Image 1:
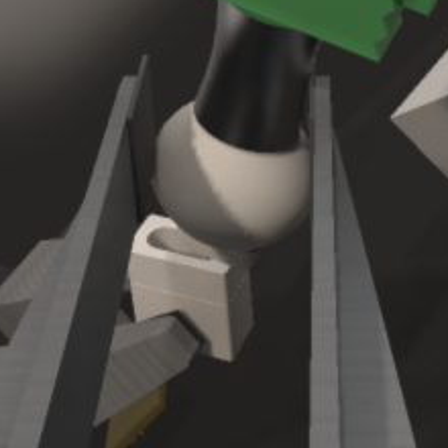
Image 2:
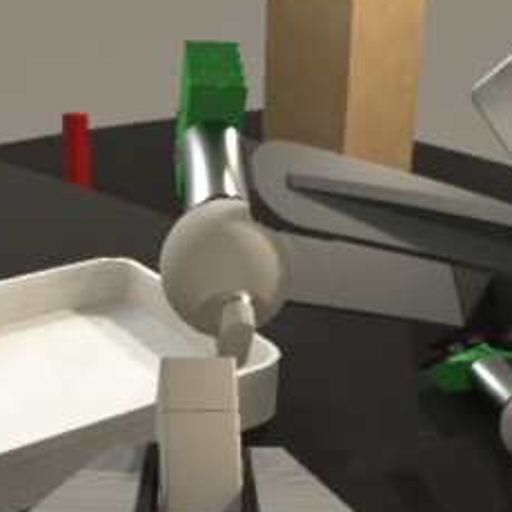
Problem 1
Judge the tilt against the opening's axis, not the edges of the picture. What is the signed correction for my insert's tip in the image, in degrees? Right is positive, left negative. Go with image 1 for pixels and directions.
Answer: 13°
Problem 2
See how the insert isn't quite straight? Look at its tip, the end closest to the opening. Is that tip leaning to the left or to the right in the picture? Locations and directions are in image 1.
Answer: Left
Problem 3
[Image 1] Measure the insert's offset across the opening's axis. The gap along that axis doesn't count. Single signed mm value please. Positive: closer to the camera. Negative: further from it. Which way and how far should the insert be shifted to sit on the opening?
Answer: -14
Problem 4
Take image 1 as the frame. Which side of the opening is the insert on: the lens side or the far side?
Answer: the lens side
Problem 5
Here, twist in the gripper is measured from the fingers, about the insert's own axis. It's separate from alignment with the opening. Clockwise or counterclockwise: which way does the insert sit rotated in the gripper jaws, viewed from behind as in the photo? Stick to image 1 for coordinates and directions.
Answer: Clockwise
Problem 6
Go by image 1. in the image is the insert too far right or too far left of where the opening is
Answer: too far right
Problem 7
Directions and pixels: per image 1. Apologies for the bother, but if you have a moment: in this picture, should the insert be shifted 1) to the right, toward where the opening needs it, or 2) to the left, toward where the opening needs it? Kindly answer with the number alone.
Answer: 2
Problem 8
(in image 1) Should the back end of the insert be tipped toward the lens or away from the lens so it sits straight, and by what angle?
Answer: Away from the lens, 6°
